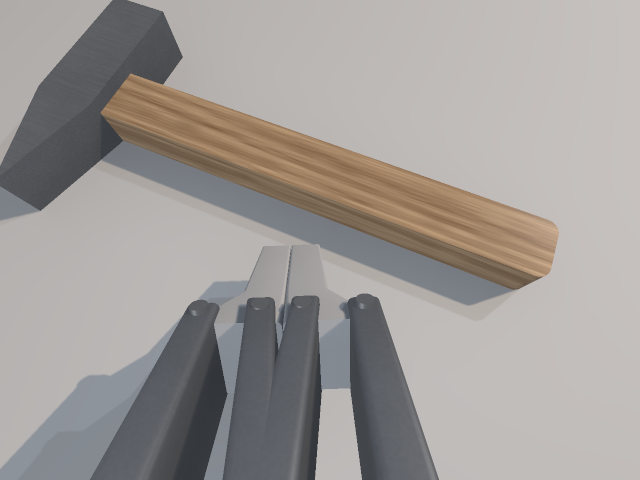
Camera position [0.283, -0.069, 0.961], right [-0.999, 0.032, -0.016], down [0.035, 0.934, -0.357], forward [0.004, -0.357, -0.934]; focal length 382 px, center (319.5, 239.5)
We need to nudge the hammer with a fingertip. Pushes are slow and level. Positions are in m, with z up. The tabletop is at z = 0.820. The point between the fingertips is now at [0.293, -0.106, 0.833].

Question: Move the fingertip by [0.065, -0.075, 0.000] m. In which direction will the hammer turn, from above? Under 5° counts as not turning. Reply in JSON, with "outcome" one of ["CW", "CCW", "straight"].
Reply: {"outcome": "CCW"}
